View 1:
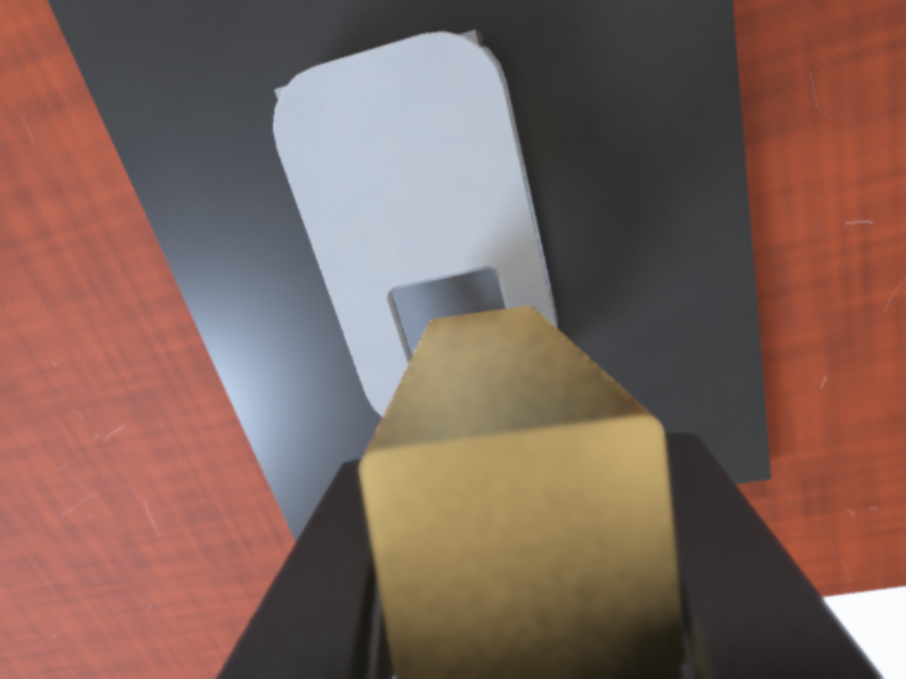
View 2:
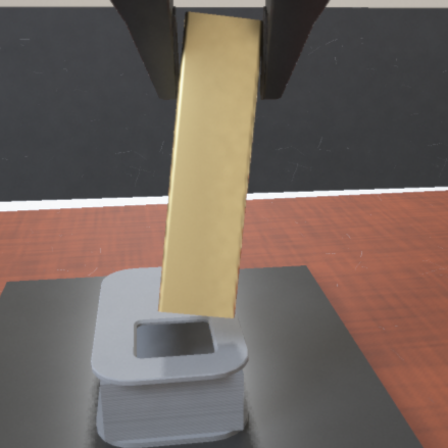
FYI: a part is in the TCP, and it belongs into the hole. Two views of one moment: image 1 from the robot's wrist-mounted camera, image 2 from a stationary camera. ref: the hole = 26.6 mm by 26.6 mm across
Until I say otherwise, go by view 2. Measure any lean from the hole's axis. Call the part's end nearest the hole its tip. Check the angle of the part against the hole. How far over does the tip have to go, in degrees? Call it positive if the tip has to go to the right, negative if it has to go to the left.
+7°
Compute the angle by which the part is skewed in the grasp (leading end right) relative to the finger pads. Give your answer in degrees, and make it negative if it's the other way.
-6
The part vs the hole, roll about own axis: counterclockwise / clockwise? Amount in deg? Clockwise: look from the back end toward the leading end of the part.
6° clockwise
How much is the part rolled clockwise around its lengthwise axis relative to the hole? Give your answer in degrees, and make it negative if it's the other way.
6
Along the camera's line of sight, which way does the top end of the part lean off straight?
Away from the camera
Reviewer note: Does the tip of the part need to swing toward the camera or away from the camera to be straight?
The tip needs to swing 15° away from the camera.
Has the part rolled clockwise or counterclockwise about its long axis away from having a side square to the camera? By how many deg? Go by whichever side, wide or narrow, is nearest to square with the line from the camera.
0°
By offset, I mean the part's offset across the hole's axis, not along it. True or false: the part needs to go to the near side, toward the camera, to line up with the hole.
False
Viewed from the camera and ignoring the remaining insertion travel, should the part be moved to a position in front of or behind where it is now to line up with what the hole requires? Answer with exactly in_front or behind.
behind
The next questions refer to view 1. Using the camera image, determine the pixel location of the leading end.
(488, 365)
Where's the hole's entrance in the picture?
(455, 329)
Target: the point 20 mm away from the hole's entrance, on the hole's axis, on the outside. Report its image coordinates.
(447, 366)
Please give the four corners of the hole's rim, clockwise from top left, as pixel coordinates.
(388, 291), (495, 268), (519, 366), (418, 385)
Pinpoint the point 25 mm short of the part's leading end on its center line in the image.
(492, 389)
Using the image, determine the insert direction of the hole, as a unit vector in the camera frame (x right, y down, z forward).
[0.09, -0.42, 0.91]
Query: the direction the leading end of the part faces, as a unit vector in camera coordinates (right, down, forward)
[0.02, -0.15, 0.99]
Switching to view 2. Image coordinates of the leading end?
(196, 308)
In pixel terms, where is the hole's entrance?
(174, 335)
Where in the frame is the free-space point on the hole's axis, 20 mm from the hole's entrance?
(172, 284)
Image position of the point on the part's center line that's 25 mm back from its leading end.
(203, 235)
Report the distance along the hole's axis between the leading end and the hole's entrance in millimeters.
12.8 mm
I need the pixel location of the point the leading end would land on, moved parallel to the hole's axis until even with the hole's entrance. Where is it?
(197, 341)
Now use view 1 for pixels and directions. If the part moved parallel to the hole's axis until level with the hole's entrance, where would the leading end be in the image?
(490, 342)
